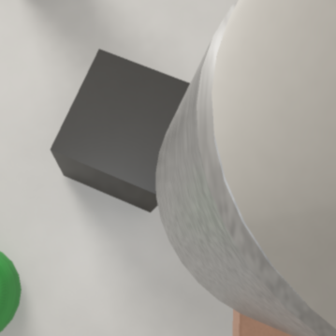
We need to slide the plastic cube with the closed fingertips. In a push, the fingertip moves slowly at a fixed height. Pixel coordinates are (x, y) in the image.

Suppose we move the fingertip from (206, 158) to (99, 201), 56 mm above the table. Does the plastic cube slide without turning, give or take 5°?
No
